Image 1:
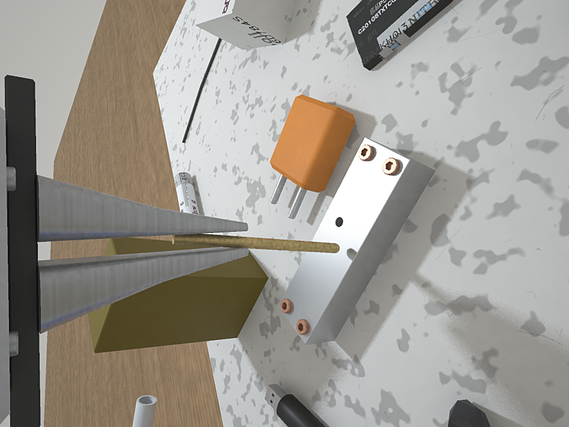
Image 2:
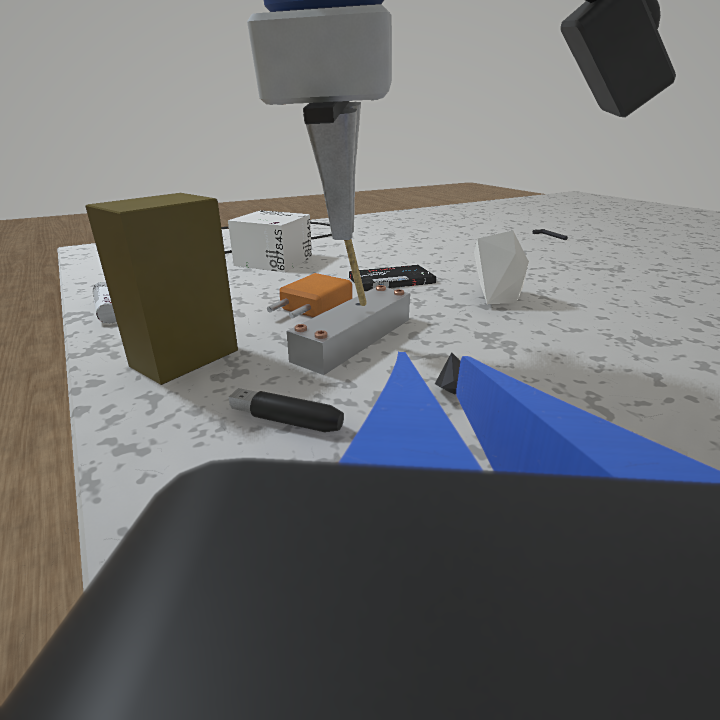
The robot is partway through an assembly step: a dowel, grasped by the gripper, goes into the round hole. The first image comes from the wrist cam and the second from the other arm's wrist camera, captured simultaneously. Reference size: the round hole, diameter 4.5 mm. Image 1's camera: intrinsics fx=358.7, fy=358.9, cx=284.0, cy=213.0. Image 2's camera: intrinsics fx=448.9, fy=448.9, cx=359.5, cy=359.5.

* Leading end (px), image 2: (364, 305)
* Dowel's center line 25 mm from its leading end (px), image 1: (285, 245)
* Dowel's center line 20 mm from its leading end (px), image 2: (356, 273)
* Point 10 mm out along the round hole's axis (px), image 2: (359, 288)
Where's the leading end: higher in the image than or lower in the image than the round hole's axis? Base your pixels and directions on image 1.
Lower
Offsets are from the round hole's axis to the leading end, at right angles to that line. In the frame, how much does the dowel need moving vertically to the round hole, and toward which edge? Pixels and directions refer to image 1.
11.1 mm, toward the top edge
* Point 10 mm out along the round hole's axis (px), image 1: (323, 219)
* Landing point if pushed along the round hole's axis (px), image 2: (363, 311)
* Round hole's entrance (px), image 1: (339, 222)
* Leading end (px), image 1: (338, 248)
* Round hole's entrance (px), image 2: (358, 304)
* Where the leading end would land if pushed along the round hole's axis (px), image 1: (344, 249)
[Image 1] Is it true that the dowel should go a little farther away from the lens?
Yes
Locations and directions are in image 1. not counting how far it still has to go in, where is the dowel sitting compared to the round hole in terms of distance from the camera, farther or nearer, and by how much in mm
nearer, 4.8 mm
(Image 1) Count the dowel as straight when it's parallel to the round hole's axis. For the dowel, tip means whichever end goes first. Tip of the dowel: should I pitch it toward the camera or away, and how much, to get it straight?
Away, 13°
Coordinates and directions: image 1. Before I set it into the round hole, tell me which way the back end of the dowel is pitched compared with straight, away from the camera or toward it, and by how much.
Away from the camera by 13°
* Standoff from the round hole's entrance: 3.5 mm
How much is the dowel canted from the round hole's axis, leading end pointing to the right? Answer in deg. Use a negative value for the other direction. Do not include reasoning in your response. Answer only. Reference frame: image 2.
+13
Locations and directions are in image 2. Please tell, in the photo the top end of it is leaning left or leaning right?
left
